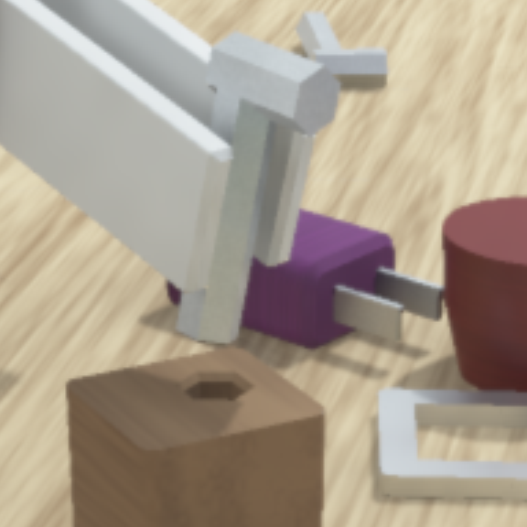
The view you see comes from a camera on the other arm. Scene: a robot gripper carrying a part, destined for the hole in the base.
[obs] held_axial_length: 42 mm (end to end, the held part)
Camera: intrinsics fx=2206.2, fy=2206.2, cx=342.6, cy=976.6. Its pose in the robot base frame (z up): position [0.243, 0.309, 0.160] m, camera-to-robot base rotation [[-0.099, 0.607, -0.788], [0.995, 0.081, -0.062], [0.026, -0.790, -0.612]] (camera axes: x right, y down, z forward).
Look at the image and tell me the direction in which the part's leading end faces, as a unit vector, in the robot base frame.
[0.13, -0.17, -0.98]
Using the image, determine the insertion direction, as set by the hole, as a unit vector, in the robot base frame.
[0.00, 0.00, -1.00]
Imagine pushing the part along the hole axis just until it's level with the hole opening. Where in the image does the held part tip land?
x=206, y=395
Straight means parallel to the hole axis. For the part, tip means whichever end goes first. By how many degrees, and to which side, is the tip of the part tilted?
10.7° to the left
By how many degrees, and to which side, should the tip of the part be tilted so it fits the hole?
10.7° to the right
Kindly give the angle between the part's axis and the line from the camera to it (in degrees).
74.7°
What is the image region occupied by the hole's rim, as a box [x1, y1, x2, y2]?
[184, 374, 245, 397]
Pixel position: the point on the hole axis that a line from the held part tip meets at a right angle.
x=214, y=327
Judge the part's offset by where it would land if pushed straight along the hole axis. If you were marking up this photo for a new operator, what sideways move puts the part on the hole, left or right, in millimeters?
Right, 1 mm
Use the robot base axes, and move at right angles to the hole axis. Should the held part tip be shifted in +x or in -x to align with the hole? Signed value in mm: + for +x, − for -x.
-4
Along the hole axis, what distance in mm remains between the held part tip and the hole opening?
9 mm
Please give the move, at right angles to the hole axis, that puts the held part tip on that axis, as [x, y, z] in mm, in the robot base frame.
[-3.9, 0.7, 0.0]
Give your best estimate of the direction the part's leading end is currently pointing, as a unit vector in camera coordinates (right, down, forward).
[-0.21, 0.84, 0.51]
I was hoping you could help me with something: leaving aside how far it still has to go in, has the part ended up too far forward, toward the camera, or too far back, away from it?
forward
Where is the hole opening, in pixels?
x=215, y=385
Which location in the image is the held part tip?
x=206, y=337
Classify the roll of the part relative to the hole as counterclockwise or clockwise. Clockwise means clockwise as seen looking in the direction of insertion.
Counterclockwise
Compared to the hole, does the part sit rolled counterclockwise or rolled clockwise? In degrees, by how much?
Counterclockwise, 14.6°
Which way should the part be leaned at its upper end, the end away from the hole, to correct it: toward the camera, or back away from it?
Toward the camera
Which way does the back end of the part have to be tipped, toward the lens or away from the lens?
Toward the lens
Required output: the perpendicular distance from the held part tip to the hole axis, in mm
4 mm
